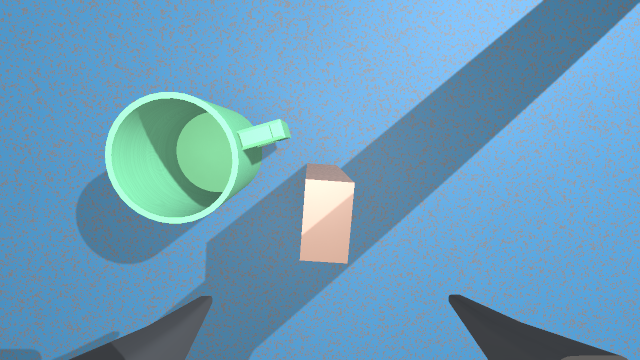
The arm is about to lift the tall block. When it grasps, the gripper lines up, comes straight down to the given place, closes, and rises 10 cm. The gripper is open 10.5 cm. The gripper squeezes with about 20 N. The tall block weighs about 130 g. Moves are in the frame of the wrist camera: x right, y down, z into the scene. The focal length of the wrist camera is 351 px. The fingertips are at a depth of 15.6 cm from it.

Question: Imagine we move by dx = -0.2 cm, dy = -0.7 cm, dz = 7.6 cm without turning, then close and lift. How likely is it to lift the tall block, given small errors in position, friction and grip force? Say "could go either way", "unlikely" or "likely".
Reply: could go either way

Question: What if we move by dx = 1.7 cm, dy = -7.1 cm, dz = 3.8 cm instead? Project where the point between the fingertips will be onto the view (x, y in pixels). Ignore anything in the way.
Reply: (359, 147)

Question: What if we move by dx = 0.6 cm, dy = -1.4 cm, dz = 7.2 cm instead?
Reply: (337, 239)
